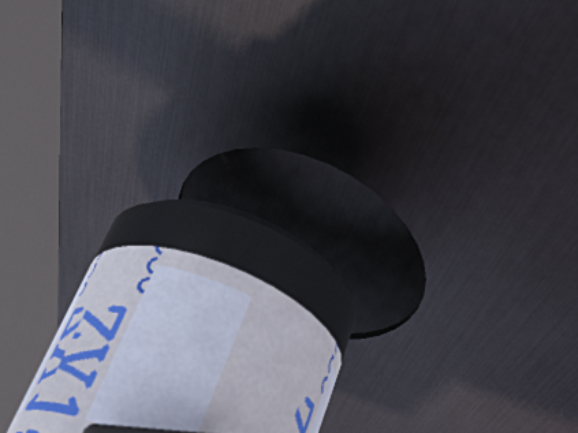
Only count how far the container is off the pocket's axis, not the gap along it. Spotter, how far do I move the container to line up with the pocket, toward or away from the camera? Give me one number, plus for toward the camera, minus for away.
-6 mm
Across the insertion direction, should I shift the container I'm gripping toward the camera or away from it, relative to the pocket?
I should shift it away from the camera.
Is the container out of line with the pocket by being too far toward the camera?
Yes
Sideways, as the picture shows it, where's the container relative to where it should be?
Too far left
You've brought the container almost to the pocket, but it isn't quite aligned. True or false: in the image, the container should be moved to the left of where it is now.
False
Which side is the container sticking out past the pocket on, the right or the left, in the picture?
left
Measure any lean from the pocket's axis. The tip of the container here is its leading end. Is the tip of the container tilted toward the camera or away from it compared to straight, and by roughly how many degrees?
Toward the camera, 9.1°
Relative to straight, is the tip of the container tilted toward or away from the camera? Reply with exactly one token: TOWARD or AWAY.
TOWARD
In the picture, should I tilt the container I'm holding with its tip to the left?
No
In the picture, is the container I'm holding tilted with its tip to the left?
Yes
